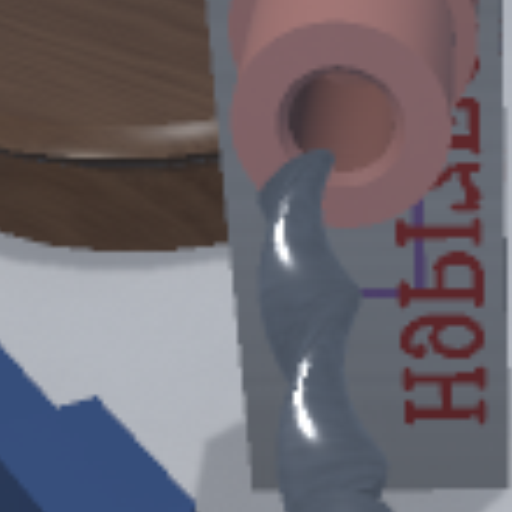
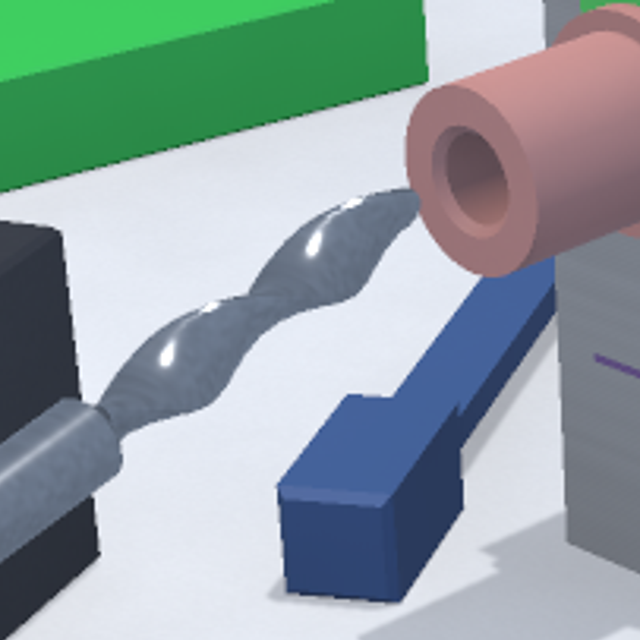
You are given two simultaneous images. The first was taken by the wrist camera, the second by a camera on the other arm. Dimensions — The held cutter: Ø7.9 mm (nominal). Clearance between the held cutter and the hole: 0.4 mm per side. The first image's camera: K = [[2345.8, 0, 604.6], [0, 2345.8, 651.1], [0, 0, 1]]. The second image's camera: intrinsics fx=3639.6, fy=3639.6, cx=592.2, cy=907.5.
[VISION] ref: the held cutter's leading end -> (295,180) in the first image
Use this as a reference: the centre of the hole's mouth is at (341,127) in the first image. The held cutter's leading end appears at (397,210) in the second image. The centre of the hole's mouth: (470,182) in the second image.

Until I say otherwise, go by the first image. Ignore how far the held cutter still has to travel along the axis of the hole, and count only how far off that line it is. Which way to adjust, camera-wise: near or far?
Near.
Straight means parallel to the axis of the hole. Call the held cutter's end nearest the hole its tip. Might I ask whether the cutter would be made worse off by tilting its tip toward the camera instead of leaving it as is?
Yes
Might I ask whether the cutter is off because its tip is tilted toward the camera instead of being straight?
Yes
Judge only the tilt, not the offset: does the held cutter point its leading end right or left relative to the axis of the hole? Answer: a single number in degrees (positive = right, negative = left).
-9
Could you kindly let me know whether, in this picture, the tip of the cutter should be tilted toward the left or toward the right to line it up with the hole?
The tip should be tilted toward the right.
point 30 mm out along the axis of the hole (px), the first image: (317,300)
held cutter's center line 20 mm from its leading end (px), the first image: (315,335)
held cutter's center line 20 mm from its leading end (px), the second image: (254,315)
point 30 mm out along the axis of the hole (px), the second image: (215,276)
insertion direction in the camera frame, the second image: [0.72, -0.39, 0.58]
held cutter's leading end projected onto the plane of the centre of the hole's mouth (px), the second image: (446,192)
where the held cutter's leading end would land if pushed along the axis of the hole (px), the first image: (300,148)
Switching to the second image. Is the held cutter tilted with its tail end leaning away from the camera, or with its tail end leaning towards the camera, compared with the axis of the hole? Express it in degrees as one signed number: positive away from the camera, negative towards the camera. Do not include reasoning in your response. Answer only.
-2
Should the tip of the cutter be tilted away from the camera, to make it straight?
No
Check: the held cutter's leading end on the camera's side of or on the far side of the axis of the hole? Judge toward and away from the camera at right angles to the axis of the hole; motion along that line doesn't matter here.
far side
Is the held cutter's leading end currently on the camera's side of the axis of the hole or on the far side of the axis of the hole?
far side
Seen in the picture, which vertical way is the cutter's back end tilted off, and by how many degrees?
Down, 12°
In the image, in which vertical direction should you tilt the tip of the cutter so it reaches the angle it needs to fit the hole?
Down
